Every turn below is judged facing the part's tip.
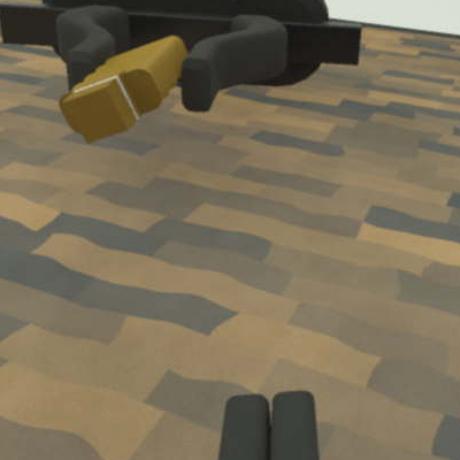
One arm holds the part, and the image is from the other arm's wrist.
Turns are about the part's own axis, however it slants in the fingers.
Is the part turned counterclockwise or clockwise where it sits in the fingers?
counterclockwise
